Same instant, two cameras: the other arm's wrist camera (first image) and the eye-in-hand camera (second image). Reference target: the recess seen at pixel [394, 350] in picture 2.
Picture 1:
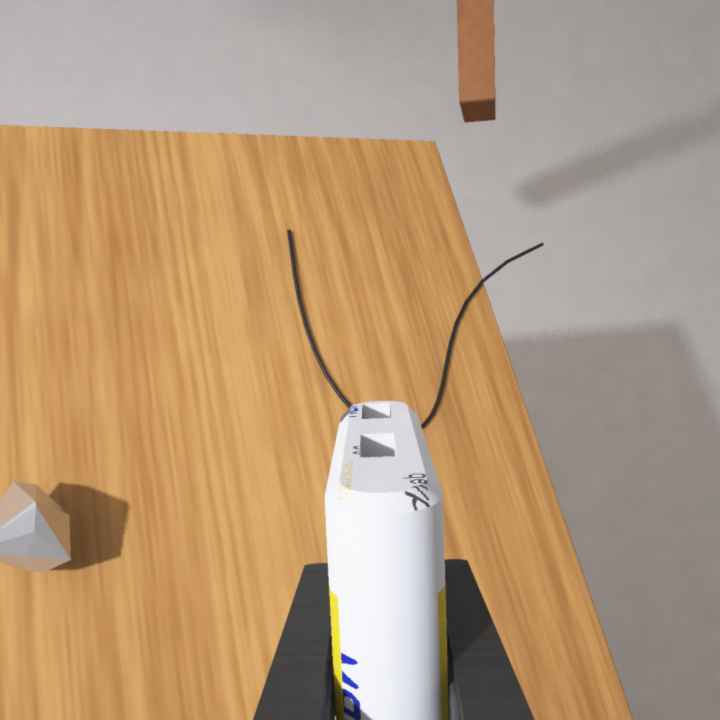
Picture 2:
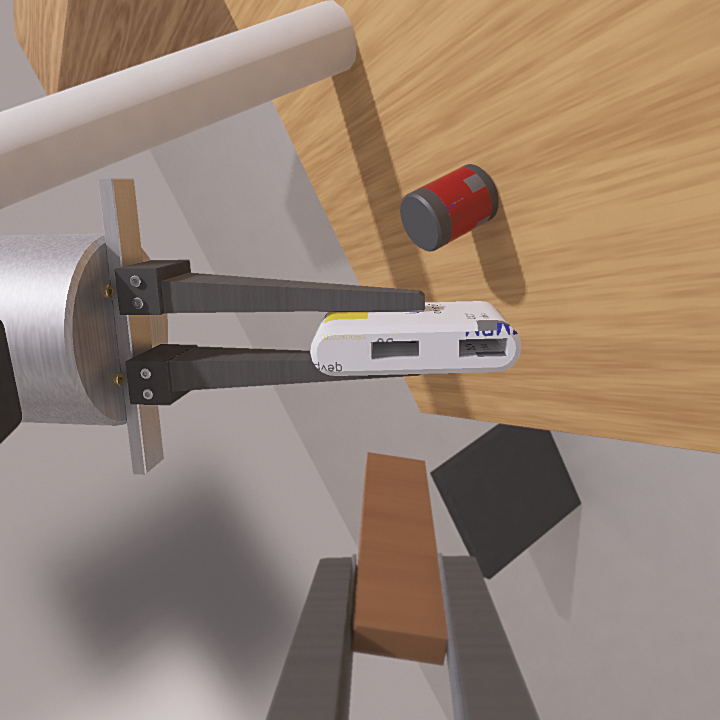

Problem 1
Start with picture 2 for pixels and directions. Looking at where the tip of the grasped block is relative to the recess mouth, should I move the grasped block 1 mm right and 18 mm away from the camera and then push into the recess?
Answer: Not yet. That move goes the wrong way. Roll the grasped block 10° counterclockwise, as seen from its rear end. Shift the grasped block 1 mm right and 18 mm toward the camera. Then guide it straight in.
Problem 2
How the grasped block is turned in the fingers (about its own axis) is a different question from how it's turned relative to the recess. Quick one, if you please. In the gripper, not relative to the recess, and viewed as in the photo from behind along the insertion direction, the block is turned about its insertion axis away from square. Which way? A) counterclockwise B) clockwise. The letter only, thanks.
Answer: B
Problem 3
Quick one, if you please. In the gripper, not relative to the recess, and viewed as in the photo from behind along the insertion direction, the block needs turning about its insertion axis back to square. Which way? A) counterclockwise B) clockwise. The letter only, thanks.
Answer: A
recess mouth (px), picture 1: (377, 444)
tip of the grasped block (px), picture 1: (478, 112)
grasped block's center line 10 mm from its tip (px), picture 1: (477, 44)
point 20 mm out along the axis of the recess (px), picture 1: (373, 325)
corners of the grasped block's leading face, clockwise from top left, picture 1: (458, 102), (495, 99), (495, 120), (464, 122)
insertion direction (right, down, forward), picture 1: [0.04, 0.99, 0.13]
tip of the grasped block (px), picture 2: (394, 465)
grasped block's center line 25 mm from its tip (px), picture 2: (395, 510)
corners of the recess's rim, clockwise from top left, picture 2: (370, 341), (418, 340), (419, 358), (371, 359)
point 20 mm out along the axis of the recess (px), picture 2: (395, 365)
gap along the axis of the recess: 53 mm
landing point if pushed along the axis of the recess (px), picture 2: (393, 402)
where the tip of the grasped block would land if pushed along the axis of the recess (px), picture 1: (484, 442)
